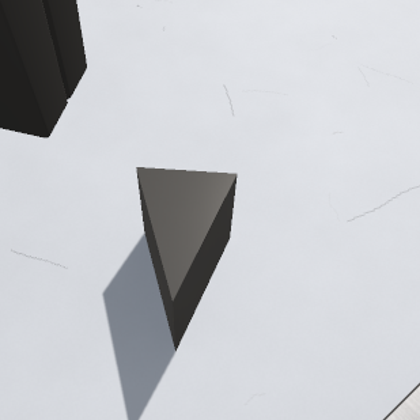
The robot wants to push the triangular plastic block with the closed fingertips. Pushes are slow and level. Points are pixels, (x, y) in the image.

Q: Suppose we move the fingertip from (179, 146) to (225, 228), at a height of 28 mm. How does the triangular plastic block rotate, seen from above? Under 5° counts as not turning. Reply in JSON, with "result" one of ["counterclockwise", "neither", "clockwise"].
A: {"result": "clockwise"}
